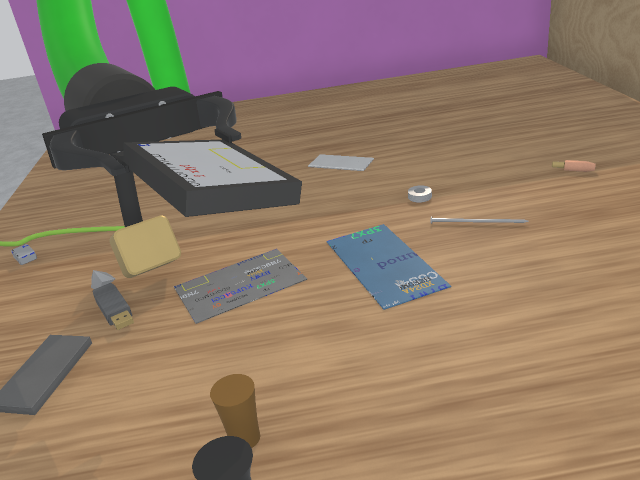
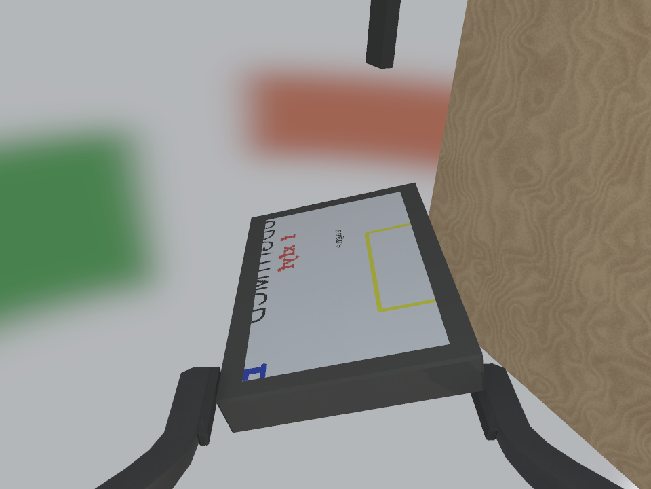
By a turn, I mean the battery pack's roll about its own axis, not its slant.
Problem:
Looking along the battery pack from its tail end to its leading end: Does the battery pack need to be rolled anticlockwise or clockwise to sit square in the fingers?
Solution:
Clockwise
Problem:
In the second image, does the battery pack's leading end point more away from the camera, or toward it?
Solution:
Away
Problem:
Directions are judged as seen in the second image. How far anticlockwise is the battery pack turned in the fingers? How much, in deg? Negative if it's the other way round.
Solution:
13
